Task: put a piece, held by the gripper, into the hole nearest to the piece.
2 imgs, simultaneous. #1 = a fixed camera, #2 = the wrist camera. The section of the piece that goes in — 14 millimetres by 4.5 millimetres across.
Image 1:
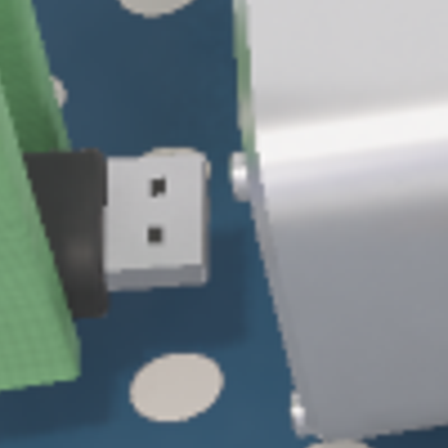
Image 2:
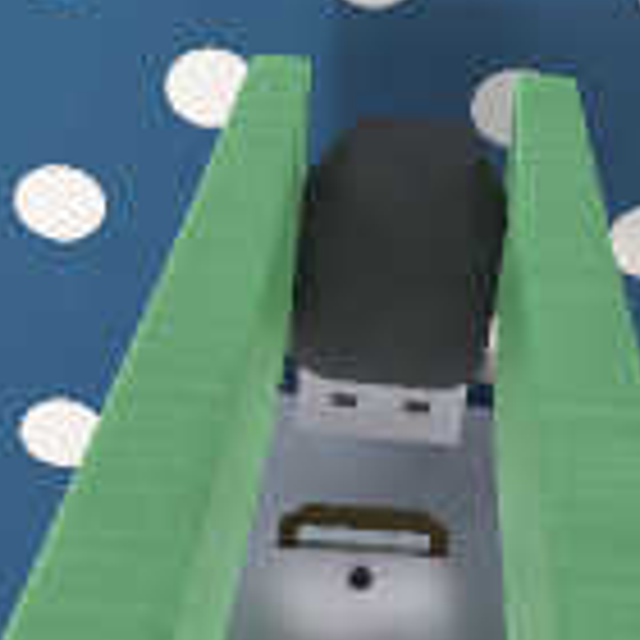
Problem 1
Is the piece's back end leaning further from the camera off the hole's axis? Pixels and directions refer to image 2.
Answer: No
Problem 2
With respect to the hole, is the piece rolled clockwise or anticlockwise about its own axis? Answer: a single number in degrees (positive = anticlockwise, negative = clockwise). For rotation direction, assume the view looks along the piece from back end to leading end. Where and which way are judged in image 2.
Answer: 0.0
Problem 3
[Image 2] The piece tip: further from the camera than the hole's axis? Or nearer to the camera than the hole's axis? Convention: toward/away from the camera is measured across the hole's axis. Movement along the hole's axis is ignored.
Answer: Further
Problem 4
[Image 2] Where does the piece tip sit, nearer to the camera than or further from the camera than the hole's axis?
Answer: Further
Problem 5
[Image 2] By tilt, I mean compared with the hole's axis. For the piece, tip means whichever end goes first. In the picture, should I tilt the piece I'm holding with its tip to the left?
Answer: No
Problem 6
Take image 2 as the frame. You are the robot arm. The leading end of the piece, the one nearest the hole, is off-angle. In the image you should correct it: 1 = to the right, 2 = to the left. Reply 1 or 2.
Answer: 1
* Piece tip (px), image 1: [207, 224]
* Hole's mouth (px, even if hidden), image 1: [279, 178]
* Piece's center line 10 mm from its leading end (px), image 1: [94, 232]
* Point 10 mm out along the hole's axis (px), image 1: [168, 194]
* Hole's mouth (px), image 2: [364, 529]
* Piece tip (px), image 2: [377, 418]
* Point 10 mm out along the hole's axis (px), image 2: [371, 438]
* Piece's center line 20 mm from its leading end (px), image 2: [400, 243]
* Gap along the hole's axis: 7.4 mm
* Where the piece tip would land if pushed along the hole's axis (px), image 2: [372, 483]
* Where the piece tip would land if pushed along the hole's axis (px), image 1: [288, 212]
